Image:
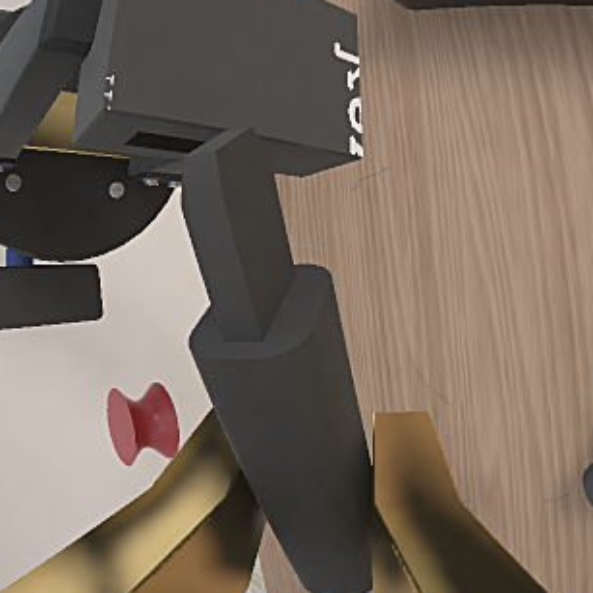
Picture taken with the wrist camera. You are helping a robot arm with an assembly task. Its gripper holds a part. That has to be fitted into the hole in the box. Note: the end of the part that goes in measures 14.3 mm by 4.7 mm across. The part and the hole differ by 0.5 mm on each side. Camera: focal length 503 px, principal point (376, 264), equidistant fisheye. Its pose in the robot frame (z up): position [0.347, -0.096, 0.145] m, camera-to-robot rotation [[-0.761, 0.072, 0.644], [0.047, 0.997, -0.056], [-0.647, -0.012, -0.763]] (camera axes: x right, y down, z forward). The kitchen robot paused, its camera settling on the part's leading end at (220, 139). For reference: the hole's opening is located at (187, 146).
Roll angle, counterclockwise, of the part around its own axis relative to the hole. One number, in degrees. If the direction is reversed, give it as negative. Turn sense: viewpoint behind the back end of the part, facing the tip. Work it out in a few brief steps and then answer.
Across its tip, its midline runs from (206, 142) to (235, 137)
Matched to the hole, that would run from (212, 139) to (229, 140)
So it's rolled about 34° clockwise
So: -34
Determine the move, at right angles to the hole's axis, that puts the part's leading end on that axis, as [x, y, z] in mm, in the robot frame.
[11.8, 0.0, -2.4]
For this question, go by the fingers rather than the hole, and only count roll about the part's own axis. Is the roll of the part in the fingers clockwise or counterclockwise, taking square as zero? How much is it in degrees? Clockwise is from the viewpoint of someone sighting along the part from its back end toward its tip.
6° counterclockwise
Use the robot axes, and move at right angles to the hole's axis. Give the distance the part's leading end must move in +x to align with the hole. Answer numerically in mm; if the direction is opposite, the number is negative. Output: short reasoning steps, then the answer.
Move right ≈ -3.8 mm, along [-0.50, 0.00, -0.87]
Move away from the camera ≈ 11.4 mm, along [0.87, 0.00, -0.50]
x: -3.8 × -0.5 + 11.4 × 0.87 = 11.8 mm
So: 11.8
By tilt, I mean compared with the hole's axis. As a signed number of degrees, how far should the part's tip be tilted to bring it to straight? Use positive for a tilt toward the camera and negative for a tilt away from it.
-27°
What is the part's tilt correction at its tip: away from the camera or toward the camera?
The tip needs 27° away from the camera.
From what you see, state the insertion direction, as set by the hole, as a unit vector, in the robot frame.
[0.00, -1.00, 0.00]
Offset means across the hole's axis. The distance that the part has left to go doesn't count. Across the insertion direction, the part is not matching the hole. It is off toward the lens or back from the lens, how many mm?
Toward the lens, 11.4 mm.
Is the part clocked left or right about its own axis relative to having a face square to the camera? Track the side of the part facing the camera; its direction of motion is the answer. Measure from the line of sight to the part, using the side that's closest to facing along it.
left
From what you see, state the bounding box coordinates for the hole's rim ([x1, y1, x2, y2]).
[123, 131, 249, 159]
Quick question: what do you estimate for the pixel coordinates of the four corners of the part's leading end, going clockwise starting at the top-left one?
(184, 156), (225, 130), (252, 126), (215, 150)
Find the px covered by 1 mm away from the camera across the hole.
2.3
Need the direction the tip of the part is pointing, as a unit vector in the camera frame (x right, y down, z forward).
[-0.13, -0.88, -0.45]
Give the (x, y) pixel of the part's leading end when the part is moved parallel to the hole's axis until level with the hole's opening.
(221, 114)
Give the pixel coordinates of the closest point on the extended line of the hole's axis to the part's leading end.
(186, 167)
